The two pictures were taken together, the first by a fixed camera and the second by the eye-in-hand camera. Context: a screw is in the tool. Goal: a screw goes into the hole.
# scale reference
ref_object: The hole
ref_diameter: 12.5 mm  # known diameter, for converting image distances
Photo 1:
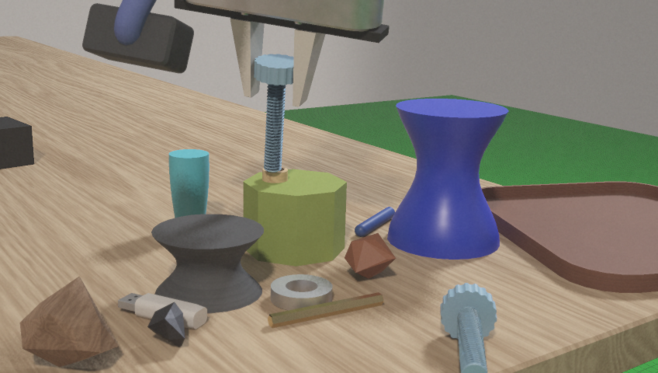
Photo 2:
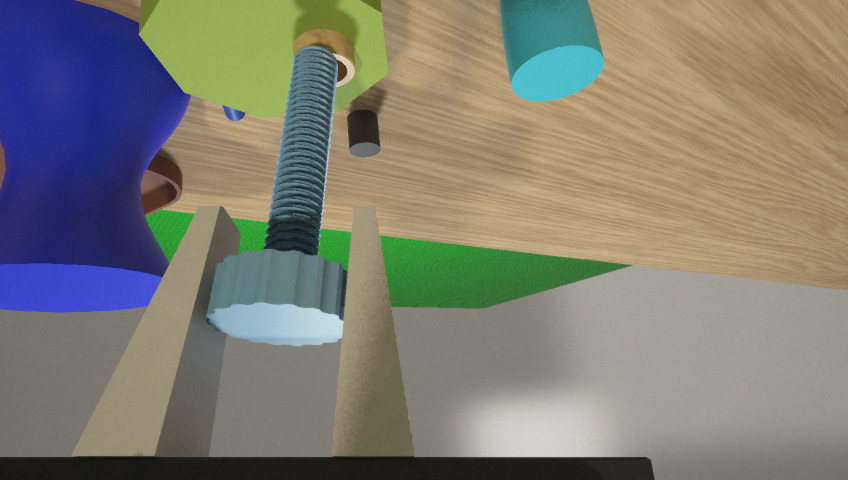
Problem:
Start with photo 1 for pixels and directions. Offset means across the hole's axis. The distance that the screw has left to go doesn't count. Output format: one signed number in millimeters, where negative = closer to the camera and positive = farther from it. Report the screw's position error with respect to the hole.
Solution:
-7.3

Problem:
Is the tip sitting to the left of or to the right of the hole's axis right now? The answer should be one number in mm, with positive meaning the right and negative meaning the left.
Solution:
-1.7

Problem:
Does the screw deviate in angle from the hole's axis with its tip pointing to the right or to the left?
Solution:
left

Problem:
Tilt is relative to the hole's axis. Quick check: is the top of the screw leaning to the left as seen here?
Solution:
No.

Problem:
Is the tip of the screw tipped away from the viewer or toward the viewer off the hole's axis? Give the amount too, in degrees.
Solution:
11 deg away

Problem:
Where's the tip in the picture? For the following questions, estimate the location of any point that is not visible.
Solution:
[272, 168]

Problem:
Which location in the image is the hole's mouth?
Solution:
[275, 169]

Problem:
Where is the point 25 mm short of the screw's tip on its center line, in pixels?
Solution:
[274, 133]

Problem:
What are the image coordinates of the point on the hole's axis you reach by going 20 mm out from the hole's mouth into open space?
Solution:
[275, 139]

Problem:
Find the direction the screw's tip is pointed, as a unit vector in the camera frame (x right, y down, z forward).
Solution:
[-0.08, 0.89, 0.45]

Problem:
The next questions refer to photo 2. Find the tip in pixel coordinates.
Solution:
[316, 61]

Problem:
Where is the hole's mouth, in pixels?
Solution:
[325, 71]

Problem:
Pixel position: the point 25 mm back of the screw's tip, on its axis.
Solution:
[306, 135]

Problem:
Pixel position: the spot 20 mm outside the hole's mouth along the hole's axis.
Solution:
[329, 133]

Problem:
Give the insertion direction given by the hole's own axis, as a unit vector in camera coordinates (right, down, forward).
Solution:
[-0.11, -0.95, 0.29]

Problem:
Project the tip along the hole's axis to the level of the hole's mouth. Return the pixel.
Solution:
[316, 54]

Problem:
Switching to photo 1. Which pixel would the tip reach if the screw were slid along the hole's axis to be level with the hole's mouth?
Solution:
[272, 171]
